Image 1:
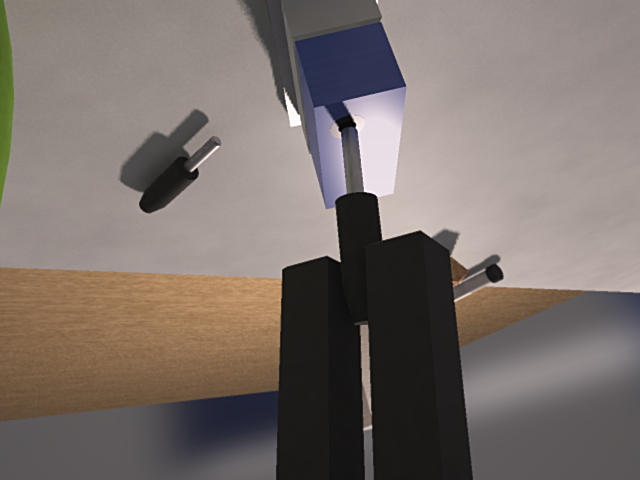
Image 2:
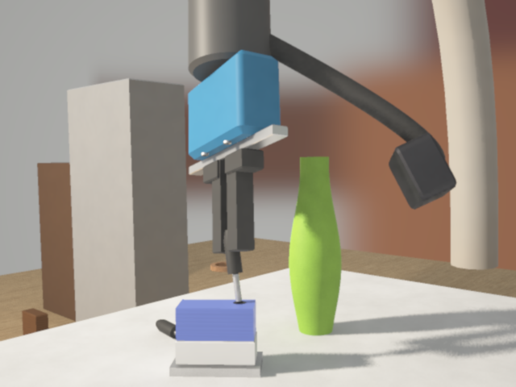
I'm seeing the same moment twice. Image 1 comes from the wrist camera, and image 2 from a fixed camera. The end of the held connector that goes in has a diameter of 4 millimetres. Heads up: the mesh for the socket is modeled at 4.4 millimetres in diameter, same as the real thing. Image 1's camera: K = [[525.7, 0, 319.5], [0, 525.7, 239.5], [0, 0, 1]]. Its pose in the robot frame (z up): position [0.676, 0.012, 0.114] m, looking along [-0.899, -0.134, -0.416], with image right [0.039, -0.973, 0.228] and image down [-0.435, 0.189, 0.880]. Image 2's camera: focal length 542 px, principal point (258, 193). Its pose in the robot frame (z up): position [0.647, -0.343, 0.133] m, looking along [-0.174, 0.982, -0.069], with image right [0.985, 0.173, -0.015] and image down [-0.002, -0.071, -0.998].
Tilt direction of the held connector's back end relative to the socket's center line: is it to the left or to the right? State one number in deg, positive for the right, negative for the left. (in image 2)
-6.4
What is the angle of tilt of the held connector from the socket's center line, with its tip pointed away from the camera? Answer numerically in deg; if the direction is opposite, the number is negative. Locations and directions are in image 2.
-10.1
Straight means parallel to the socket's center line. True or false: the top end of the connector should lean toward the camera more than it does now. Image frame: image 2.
True
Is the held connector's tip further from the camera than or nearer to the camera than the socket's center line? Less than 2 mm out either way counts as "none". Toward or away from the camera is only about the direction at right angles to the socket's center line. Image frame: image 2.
none
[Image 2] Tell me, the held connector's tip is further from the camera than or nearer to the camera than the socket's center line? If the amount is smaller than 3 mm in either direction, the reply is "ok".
ok
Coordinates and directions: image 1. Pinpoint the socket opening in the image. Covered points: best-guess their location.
(347, 126)
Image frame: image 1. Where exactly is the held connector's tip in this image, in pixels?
(349, 129)
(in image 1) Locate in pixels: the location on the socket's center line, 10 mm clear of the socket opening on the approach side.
(358, 161)
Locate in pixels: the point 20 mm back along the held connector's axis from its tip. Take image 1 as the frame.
(357, 208)
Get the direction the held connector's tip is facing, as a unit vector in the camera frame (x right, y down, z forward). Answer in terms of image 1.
[-0.08, -0.95, 0.30]
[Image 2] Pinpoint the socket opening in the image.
(239, 302)
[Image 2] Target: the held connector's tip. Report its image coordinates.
(239, 302)
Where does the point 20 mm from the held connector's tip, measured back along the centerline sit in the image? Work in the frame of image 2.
(234, 270)
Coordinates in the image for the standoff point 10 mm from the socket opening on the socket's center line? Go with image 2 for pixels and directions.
(239, 286)
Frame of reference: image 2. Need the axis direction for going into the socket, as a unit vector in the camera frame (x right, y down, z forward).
[0.01, 1.00, 0.07]
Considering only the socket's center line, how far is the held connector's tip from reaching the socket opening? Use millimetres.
0 mm
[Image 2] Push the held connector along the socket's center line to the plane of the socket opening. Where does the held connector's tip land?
(239, 302)
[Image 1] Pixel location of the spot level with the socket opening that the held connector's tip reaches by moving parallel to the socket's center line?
(348, 127)
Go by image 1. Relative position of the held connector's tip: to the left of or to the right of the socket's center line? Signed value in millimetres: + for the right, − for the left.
0
